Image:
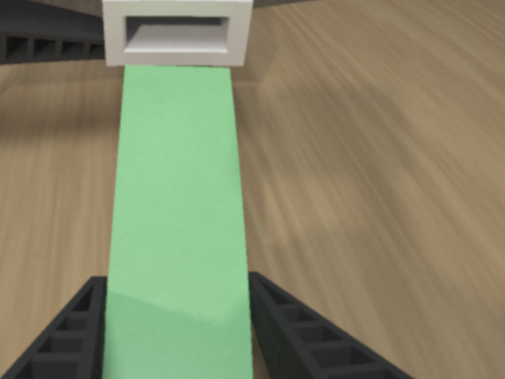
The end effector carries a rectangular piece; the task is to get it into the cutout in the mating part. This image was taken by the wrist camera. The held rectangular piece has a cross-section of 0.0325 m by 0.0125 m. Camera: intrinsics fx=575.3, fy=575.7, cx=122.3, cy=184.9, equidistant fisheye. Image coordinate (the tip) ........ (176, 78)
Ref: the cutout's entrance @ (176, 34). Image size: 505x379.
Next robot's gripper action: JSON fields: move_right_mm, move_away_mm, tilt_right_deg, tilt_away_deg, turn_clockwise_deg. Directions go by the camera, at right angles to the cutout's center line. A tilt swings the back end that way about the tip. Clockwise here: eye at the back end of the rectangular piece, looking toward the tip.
{"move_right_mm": 1.3, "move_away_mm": -8.5, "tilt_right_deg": 2, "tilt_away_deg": 0, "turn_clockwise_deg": 0}
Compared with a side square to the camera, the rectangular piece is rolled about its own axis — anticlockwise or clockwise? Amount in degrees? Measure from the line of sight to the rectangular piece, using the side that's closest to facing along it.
3° clockwise
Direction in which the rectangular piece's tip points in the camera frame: [0.06, -0.80, 0.60]
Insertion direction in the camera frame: [0.01, -0.79, 0.61]
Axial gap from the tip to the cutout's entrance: 12.1 mm
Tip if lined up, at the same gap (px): (178, 57)
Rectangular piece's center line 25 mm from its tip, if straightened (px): (180, 135)
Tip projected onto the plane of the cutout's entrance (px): (174, 54)
